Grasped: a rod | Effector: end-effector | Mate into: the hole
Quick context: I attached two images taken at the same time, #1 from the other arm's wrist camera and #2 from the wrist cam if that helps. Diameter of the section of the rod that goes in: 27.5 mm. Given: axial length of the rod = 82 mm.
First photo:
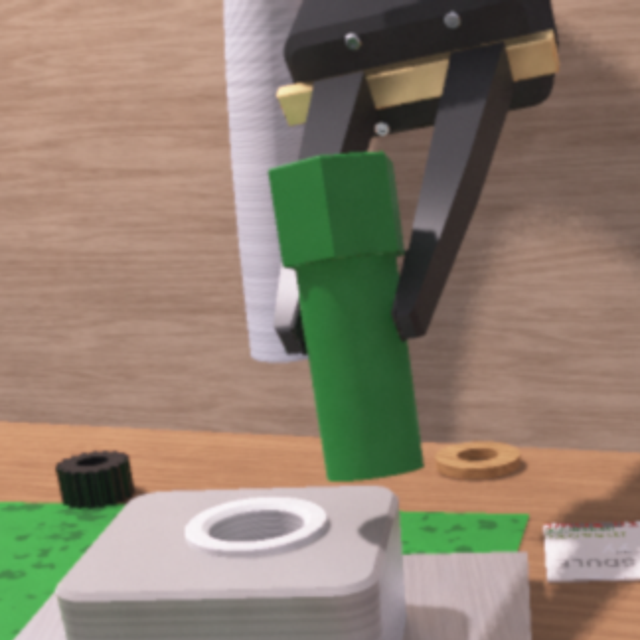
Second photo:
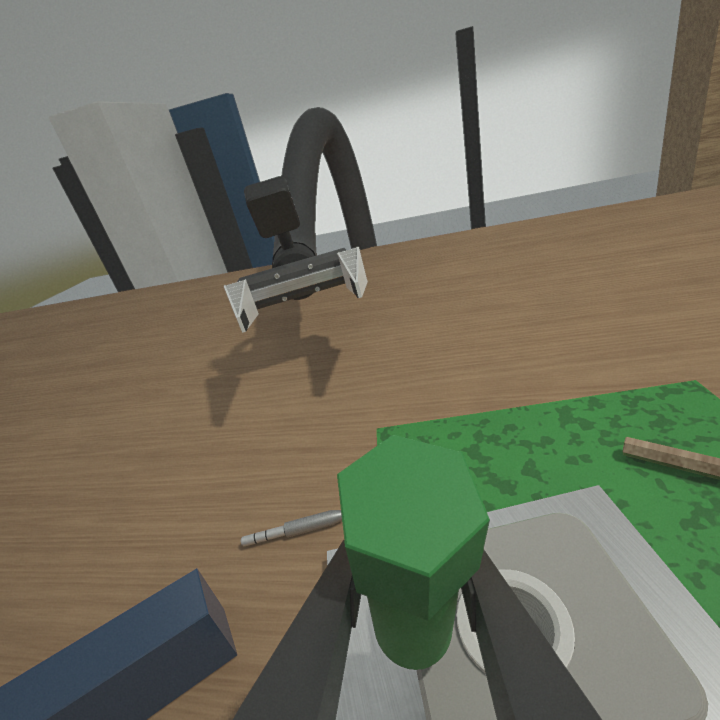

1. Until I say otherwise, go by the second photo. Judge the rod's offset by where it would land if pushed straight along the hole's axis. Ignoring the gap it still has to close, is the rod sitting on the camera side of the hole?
Yes
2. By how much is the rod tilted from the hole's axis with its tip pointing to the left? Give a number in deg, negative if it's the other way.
7.1
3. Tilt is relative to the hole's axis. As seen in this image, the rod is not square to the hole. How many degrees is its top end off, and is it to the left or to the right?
7.1 degrees, to the right
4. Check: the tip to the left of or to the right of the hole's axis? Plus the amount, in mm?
left, 35.3 mm
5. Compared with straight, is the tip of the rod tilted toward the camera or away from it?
The tip is tilted 10.6° away from the camera.
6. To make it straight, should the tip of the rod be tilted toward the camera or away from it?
The tip should be tilted 10.6° toward the camera.
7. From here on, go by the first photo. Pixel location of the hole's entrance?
[256, 521]
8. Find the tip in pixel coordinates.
[375, 473]
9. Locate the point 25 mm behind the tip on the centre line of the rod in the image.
[362, 382]
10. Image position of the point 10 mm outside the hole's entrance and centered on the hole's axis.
[252, 488]
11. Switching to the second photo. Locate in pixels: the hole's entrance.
[512, 620]
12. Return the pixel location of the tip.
[412, 622]
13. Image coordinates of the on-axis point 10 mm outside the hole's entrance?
[511, 605]
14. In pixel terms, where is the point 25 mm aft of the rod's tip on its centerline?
[411, 594]
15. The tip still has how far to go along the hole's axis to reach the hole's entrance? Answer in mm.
13.7 mm
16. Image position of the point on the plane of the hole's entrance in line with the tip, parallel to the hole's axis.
[418, 642]
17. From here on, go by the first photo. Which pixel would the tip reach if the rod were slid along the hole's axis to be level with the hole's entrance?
[379, 518]
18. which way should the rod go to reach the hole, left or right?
left
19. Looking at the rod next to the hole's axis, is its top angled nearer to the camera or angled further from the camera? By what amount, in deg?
further, 12.4 deg
